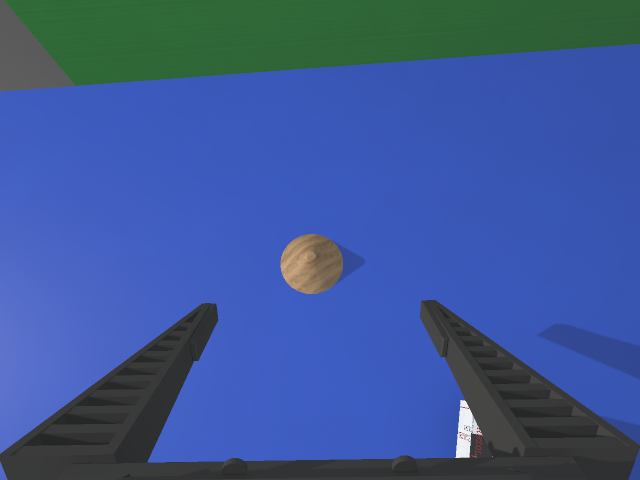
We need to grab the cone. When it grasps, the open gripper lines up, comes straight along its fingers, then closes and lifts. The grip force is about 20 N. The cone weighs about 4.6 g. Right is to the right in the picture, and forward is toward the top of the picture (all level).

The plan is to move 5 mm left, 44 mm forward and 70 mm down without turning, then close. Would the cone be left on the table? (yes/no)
yes

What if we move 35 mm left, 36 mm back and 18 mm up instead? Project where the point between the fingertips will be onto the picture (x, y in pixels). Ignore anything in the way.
(213, 409)

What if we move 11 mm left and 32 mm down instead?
(296, 321)

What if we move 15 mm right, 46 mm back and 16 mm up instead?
(364, 440)

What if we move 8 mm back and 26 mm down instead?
(319, 338)

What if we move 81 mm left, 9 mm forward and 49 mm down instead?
(172, 309)

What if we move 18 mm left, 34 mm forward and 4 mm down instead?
(280, 237)

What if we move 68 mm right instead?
(483, 310)

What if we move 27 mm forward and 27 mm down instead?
(319, 266)
